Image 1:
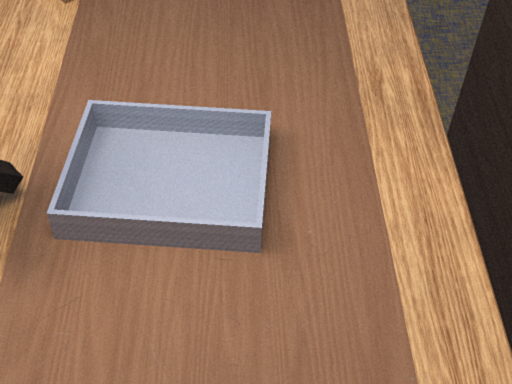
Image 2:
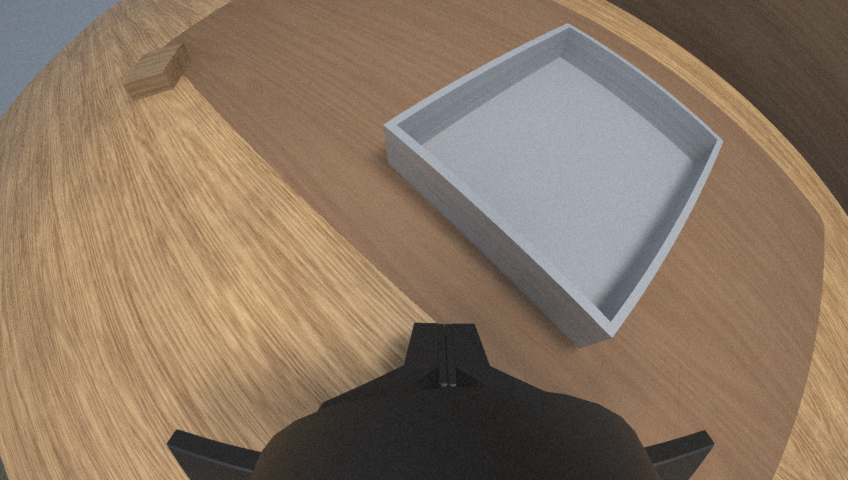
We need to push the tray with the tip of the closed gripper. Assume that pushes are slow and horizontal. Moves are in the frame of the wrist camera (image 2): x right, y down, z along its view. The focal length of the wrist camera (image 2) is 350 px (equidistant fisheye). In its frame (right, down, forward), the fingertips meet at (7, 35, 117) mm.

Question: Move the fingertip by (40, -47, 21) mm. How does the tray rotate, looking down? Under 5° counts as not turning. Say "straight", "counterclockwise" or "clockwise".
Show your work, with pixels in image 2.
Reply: The push goes from (443, 341) to (538, 211).
In image 2, it goes mostly up.
The center of mass is at (579, 151). Projected to the push's height, it's at (584, 141).
The push's line passes through the center of mass.
Pushing up, through the center of mass, slides it with almost no turn.
Answer: straight

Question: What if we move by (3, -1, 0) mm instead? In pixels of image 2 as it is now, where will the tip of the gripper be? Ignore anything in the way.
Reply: (453, 340)

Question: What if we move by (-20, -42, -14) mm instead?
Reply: (380, 216)

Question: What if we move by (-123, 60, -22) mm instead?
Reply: (151, 463)

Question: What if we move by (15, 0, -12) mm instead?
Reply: (494, 351)

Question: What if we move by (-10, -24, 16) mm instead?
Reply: (415, 270)
